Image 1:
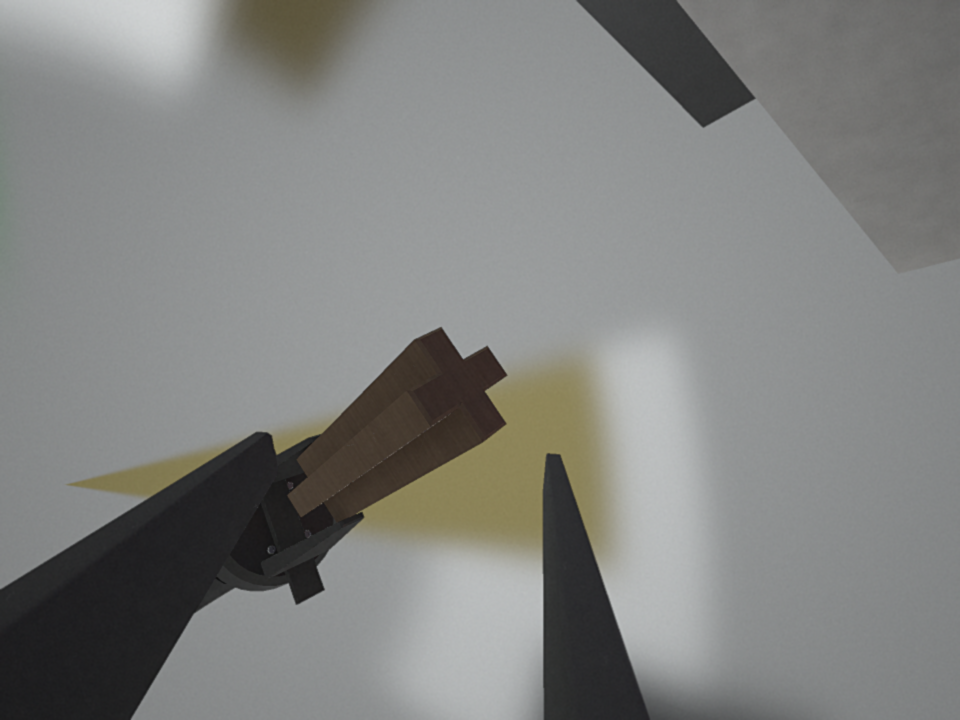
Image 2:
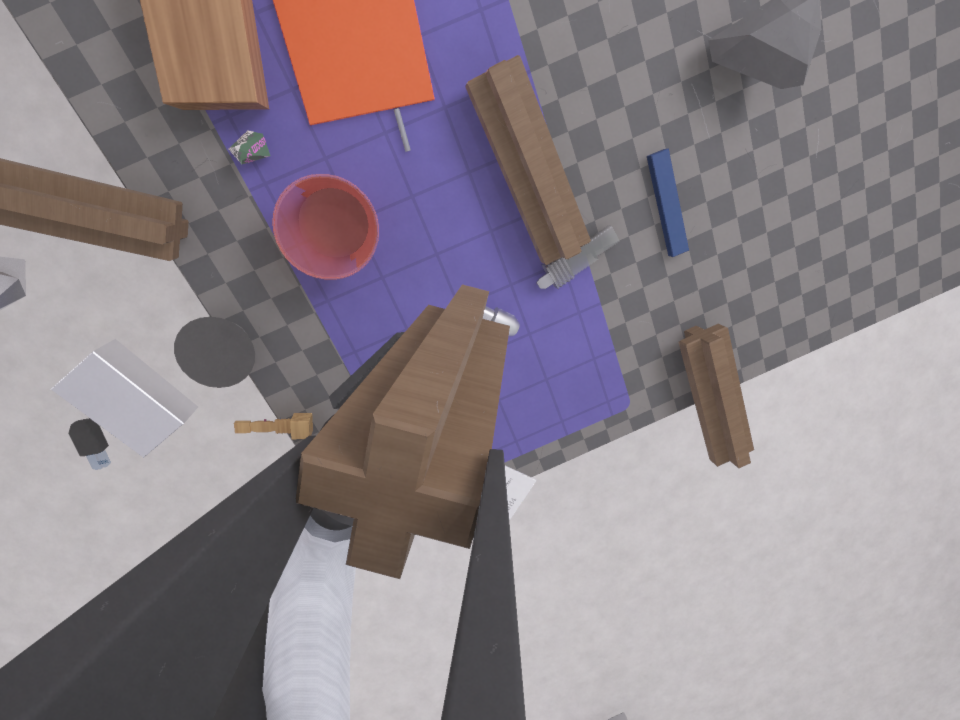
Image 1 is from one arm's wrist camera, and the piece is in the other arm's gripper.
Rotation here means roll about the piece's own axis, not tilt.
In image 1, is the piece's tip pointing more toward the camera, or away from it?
Toward

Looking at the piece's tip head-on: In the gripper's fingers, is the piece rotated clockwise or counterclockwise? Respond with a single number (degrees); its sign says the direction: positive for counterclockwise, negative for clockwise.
12.0

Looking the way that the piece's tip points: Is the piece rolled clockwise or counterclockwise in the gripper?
Clockwise
